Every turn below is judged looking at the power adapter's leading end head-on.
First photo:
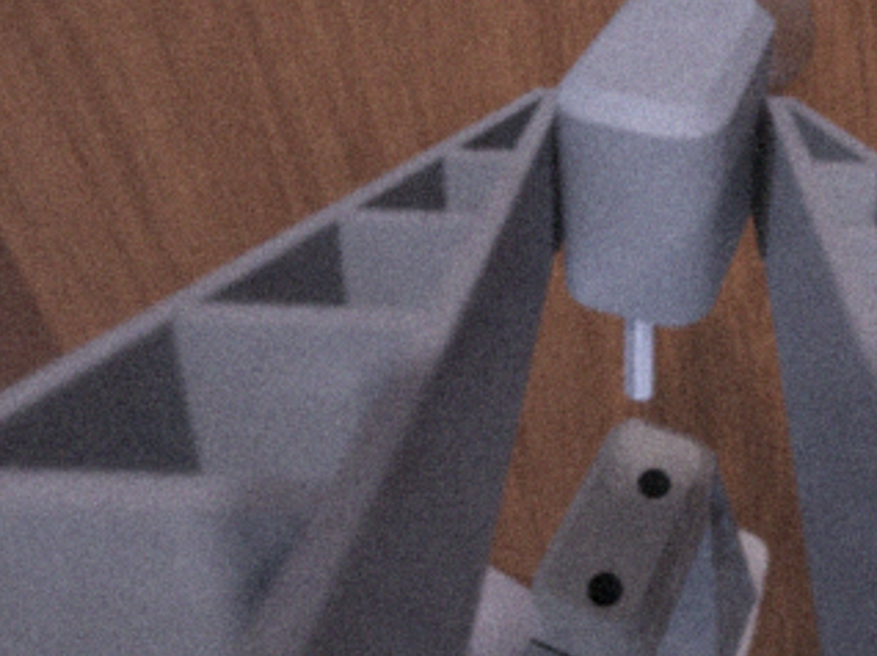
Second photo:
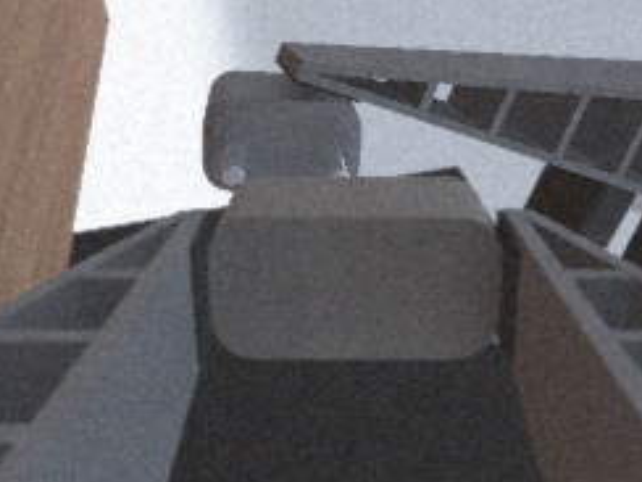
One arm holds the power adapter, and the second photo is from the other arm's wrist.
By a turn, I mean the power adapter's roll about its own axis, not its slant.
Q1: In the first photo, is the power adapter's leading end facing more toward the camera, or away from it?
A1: away
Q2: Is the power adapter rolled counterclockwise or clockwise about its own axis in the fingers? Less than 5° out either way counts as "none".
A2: counterclockwise
